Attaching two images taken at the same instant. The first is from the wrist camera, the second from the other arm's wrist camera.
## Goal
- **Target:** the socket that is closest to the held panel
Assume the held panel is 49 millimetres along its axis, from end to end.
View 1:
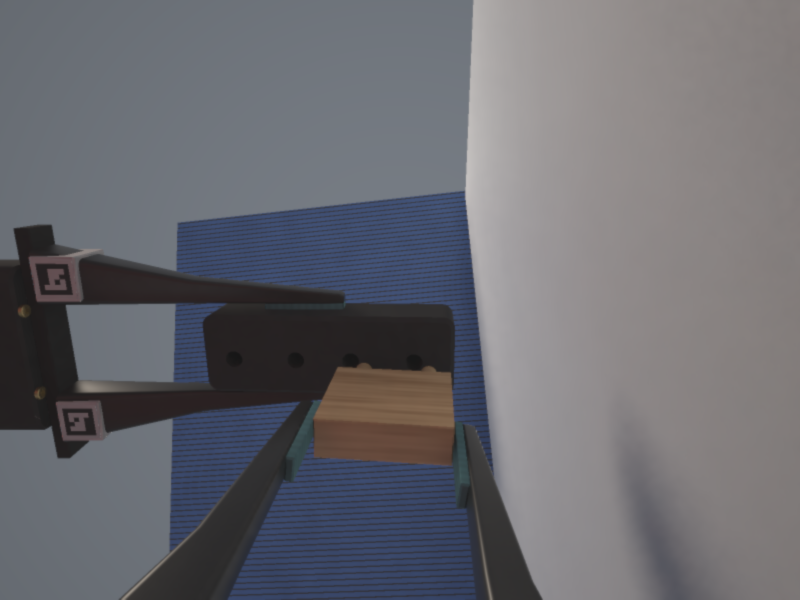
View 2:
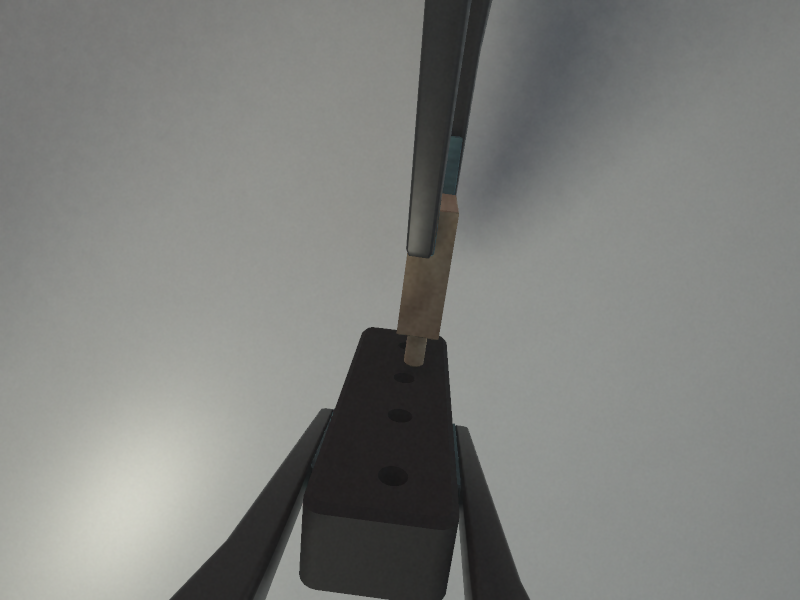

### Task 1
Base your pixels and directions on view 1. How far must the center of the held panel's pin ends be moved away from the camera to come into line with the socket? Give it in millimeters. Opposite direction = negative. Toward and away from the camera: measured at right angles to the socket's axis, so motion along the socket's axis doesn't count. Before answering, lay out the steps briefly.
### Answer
View 1: tip at (396, 371), socket at (382, 361)
View 2: tip at (415, 347), socket at (406, 360)
Let g be the gap along the axis, d the offset away from view 1's camera, and s the offset to the right in view 1
s ≈ 6.0 mm
In view 1 it looks 2.2 mm out along the axis: 0.38 g + 0.92 d - 0.04 s = 2.2
In view 2 it looks 4.8 mm out along the axis: 0.9 g - 0.08 d + 0.42 s = 4.8
Solving: g = 2.7 mm, d = 1.5 mm
=> -1.5
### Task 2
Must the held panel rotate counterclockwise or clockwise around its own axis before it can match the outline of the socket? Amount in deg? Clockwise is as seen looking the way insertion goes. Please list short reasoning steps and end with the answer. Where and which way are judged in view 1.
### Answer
Across its tip, its midline runs from (356, 369) to (436, 373)
Matched to the socket, that would run from (356, 370) to (436, 372)
So it's rolled about 2° clockwise
=> 2° counterclockwise
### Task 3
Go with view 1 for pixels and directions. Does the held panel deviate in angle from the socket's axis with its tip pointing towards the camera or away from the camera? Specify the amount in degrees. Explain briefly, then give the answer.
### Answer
Tip at (396, 371)
30 mm back along its center line: (389, 409)
If it were straight, that would be at (390, 408)
The difference has a component of 1.9 px away from the camera
At about 2.85 px/mm, that's 1.9 / 2.85 = 0.7 mm
Its back end leans asin(0.7 / 30) = 1° that way, so its tip points towards the camera
=> 1° towards
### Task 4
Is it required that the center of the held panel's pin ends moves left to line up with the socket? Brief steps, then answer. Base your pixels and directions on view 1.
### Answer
Tip at (396, 371), socket at (382, 361)
Gap along the axis ≈ 2.7 mm
Pushed straight in, it lands at (396, 368)
Its miss has a component of 15.8 px right
Scale that way ≈ 2.61 px/mm
Offset = 15.8 / 2.61 = 6.1 mm
=> Yes
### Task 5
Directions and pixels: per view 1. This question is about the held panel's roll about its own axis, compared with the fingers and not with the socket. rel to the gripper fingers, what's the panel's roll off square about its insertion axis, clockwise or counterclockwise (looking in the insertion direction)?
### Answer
counterclockwise
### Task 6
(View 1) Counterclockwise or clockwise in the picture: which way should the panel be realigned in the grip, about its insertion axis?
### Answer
clockwise
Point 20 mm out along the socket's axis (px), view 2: (413, 303)
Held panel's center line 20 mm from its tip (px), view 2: (424, 291)
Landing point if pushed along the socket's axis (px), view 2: (414, 354)
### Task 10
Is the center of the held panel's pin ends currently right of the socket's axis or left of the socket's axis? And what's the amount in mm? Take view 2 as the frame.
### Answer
2.6 mm right
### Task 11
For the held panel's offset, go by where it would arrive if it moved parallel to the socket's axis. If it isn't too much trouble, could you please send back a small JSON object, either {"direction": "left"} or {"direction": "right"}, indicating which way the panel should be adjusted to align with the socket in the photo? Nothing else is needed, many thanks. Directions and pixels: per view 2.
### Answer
{"direction": "left"}
